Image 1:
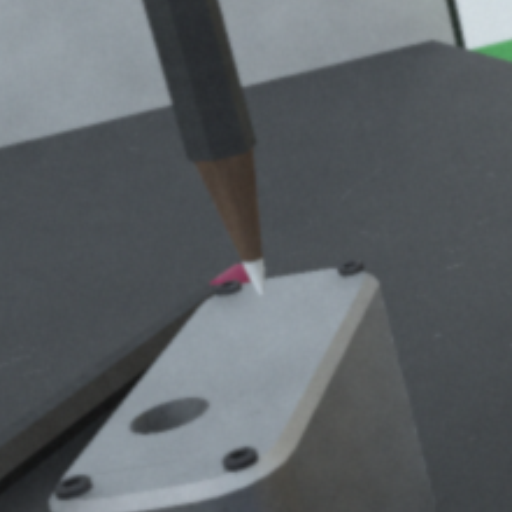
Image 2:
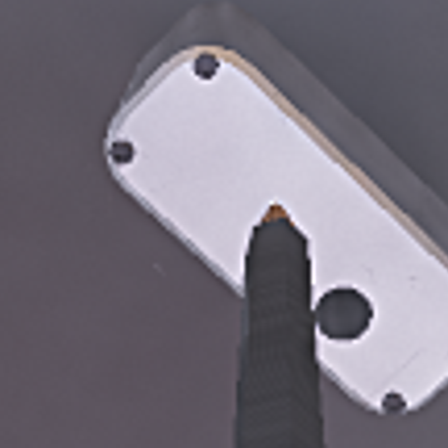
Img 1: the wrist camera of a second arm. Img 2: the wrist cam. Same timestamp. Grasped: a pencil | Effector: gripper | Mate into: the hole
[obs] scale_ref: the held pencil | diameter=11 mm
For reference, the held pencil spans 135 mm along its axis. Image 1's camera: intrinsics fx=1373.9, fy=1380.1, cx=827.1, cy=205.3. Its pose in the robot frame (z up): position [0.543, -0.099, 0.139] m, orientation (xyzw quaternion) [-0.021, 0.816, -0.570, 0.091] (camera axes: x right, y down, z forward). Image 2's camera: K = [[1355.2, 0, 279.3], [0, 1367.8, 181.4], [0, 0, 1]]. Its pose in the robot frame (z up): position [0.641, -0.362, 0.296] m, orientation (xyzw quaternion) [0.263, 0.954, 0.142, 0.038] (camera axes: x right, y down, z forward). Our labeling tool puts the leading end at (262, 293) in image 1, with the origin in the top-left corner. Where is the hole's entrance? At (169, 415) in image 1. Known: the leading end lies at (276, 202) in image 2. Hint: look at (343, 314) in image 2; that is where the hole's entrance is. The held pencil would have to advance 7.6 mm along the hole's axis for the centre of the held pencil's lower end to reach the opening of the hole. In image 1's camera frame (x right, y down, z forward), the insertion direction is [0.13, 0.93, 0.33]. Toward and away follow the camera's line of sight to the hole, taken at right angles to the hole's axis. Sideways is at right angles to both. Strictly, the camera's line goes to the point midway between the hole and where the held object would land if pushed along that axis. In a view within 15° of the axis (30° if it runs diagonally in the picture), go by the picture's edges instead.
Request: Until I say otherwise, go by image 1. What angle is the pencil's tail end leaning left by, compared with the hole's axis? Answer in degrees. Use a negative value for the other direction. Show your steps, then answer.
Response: Leading end at (262, 293)
30 mm back along its center line: (215, 124)
If it were straight, that would be at (213, 125)
The difference has a component of 1.8 px right
At about 6.64 px/mm, that's 1.8 / 6.64 = 0.3 mm
Its tail end leans asin(0.3 / 30) = 1° that way, so its leading end points left
So: -1
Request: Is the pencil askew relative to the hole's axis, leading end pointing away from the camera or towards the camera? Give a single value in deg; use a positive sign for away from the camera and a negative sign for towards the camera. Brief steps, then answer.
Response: Leading end at (262, 293)
30 mm back along its center line: (215, 124)
If it were straight, that would be at (213, 125)
The difference has a component of 0.0 px away from the camera
At about 1.31 px/mm, that's 0.0 / 1.31 = 0.0 mm
Its tail end leans asin(0.0 / 30) = 0° that way
So: 0
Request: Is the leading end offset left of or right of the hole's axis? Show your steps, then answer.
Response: Leading end at (262, 293), hole at (169, 415)
Gap along the axis ≈ 7.6 mm
Pushed straight in, it lands at (273, 334)
Its miss has a component of 123.0 px right
Scale that way ≈ 6.76 px/mm
Offset = 123.0 / 6.76 = 18.2 mm
So: right
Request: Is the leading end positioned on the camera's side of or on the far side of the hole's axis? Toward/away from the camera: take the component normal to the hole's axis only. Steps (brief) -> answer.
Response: Image 1: leading end at (262, 293), hole at (169, 415)
Image 2: leading end at (276, 202), hole at (343, 314)
Let g be the gap along the axis, d the offset away from image 1's camera, and s the offset to the right in image 1
s ≈ 18.2 mm
In image 1 it looks 14.8 mm out along the axis: 0.93 g + 0.37 d - 0.02 s = 14.8
In image 2 it looks -9.7 mm across the axis (right is positive): -0.87 d + 0.5 s = -9.7
Solving: g = 7.7 mm, d = 21.6 mm
So: far side
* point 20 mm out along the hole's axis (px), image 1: (130, 295)
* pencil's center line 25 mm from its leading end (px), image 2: (276, 247)
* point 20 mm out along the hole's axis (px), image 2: (348, 357)
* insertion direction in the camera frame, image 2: [0.00, -0.29, 0.96]
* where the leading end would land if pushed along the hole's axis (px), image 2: (276, 189)
